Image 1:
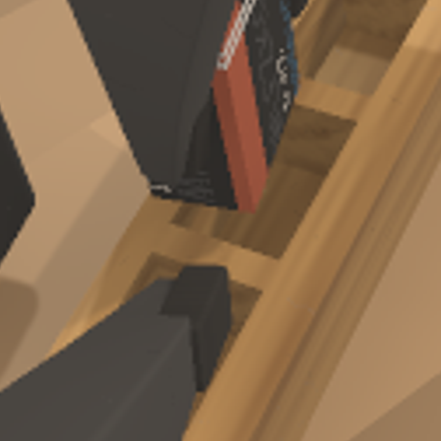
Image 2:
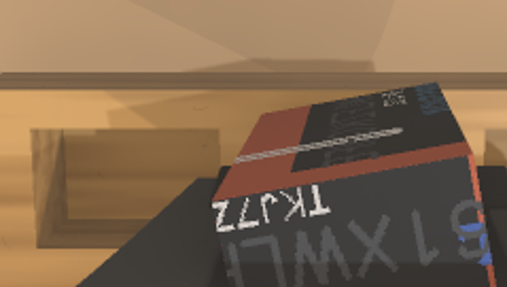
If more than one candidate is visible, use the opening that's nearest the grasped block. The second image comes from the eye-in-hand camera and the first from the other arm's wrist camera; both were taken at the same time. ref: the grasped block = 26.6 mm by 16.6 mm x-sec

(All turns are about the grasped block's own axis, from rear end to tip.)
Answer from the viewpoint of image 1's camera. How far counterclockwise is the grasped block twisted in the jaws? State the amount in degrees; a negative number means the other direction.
+10
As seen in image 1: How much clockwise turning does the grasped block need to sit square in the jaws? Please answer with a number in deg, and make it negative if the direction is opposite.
+10
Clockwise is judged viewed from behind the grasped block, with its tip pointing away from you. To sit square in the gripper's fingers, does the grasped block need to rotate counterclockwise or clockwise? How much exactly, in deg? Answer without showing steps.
clockwise, 10 deg
